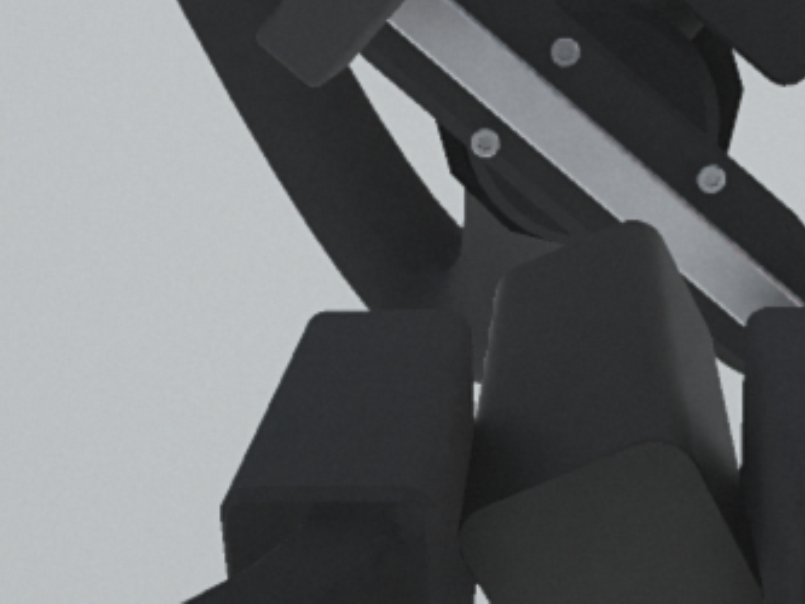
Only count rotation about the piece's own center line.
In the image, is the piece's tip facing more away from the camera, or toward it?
Away
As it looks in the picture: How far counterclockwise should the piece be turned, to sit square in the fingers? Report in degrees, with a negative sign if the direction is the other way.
-25
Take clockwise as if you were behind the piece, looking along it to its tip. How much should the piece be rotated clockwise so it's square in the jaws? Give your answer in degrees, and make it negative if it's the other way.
25
